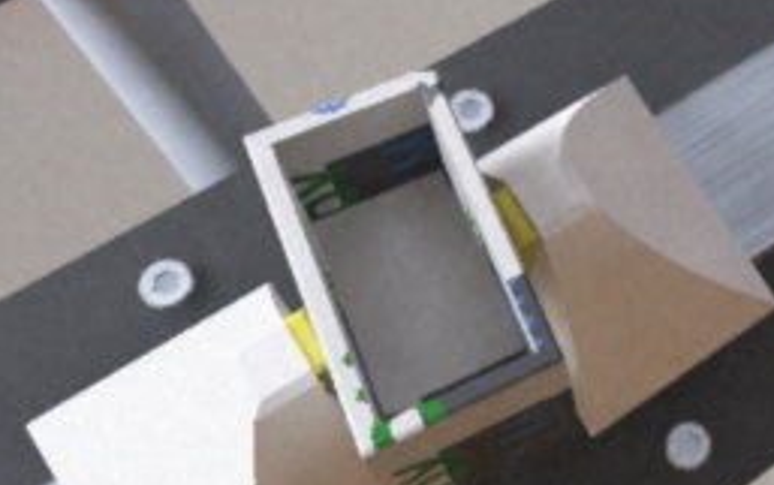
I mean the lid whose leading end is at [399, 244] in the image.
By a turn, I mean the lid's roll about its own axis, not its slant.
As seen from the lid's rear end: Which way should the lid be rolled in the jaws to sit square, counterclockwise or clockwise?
clockwise
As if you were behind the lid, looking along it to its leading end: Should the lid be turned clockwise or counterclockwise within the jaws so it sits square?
clockwise
